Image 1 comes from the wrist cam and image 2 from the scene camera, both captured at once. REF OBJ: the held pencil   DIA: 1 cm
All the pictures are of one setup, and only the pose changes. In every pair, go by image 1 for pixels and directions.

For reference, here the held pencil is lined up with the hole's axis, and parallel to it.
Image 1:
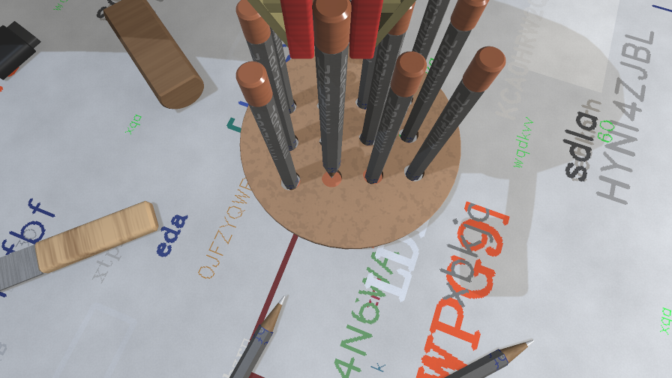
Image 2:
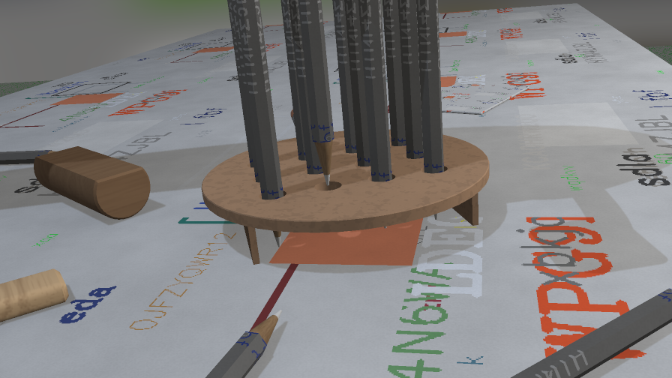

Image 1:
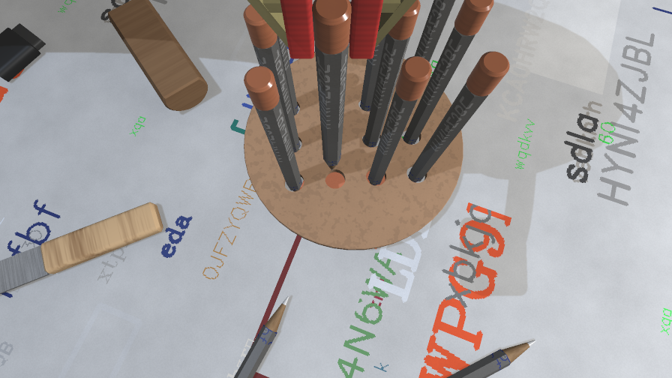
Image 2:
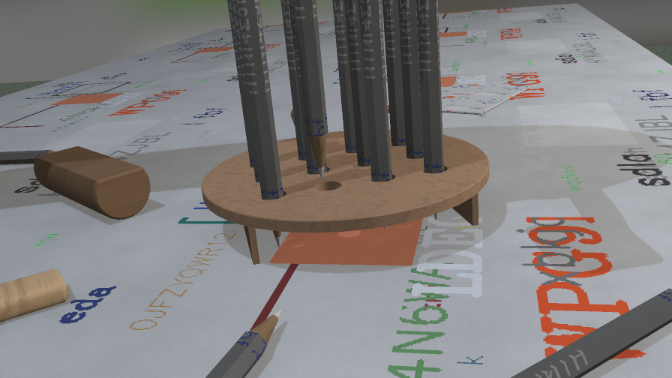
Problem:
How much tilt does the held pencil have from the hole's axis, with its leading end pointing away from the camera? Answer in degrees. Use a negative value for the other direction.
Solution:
2
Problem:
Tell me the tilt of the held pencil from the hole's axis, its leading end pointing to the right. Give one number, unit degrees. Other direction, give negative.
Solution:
0
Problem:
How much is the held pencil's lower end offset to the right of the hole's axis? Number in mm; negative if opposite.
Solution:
-2
